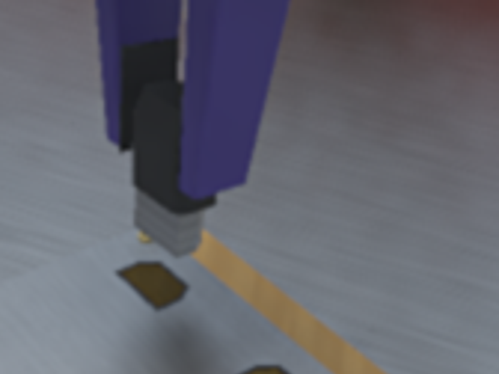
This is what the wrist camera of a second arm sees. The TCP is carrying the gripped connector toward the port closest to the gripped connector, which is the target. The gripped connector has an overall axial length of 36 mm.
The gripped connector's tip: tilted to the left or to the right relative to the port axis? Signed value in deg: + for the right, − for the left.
-5
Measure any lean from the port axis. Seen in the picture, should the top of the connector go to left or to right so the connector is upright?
left
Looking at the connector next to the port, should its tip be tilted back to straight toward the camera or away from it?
Its tip should be tilted back away from the camera.
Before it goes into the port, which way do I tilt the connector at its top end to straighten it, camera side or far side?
Camera side
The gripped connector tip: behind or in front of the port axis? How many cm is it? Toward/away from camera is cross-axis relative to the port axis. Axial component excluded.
In front, 0.4 cm
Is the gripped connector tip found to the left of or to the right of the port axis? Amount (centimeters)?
Right, 0.4 cm
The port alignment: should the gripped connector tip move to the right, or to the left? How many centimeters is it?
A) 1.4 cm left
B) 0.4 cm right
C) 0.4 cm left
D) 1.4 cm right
C
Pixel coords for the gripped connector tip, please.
(170,237)
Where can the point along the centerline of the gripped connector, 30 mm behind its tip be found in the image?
(178,120)
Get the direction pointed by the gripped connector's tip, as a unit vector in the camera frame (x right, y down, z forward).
[-0.11, 0.79, 0.60]
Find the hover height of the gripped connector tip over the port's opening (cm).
1.7 cm
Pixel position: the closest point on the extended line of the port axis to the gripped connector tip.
(152,229)
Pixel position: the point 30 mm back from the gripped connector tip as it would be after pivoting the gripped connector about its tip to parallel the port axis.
(166,125)
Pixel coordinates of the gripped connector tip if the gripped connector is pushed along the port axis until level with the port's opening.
(172,290)
